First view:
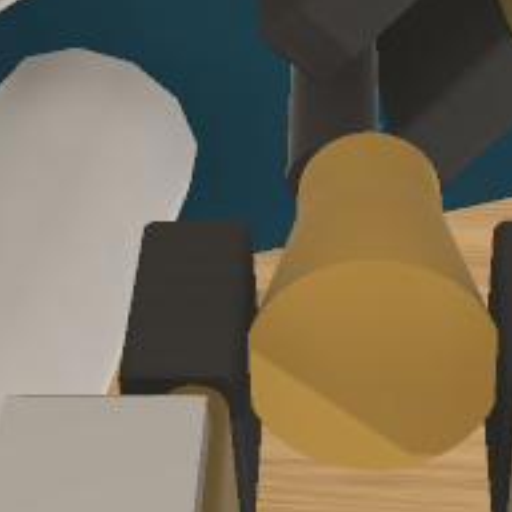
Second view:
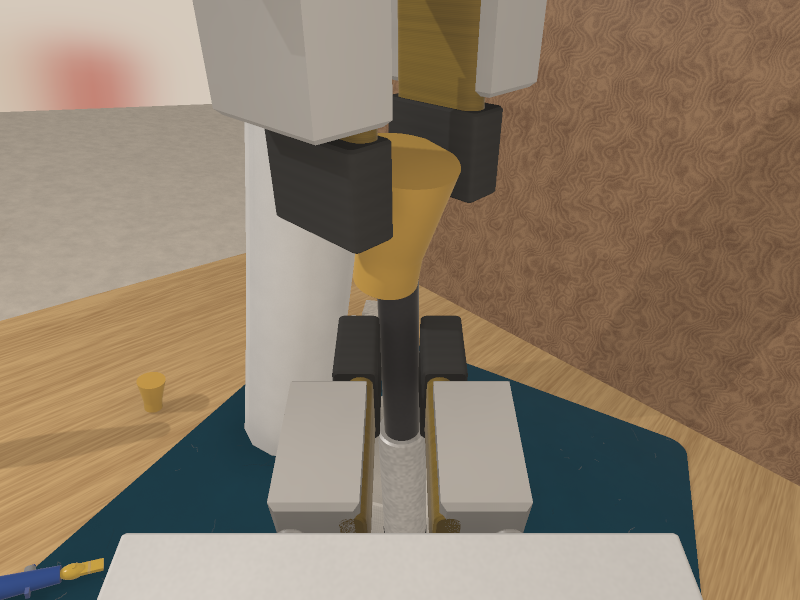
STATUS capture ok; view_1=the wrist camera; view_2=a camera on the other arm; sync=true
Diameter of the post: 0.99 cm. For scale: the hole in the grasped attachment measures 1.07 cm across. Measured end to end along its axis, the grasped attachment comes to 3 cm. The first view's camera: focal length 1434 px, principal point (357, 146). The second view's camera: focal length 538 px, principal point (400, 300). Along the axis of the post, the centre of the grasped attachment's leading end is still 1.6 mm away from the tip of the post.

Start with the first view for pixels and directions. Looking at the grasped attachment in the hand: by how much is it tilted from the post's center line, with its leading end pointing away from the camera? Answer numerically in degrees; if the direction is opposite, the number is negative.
+12
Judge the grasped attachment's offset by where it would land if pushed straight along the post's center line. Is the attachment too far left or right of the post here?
right
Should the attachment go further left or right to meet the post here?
left
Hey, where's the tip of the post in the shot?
(334, 182)
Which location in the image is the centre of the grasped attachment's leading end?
(369, 193)
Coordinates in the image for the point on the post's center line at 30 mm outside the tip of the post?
(333, 410)
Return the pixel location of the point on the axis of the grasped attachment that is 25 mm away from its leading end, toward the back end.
(372, 337)
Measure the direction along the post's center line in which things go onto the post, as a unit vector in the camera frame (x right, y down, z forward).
[-0.01, -0.65, 0.76]
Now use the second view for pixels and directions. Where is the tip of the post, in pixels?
(397, 279)
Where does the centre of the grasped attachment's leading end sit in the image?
(385, 279)
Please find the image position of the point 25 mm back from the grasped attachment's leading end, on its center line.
(399, 180)
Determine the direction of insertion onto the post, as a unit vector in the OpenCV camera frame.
[0.02, 0.84, 0.55]
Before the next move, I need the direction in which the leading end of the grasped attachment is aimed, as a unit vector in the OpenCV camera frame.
[-0.13, 0.74, 0.66]
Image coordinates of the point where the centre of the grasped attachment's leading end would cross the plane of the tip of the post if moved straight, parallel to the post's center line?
(385, 285)
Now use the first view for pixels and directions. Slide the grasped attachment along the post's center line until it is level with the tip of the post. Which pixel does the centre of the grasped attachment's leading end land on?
(368, 183)
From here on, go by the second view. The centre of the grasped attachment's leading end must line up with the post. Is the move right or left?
right
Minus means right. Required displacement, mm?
-2.7 mm
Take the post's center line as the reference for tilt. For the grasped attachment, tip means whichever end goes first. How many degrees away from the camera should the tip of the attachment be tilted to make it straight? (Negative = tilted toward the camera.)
-9°
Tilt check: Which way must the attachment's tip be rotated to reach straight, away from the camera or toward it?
The tip must be rotated 9° toward the camera.
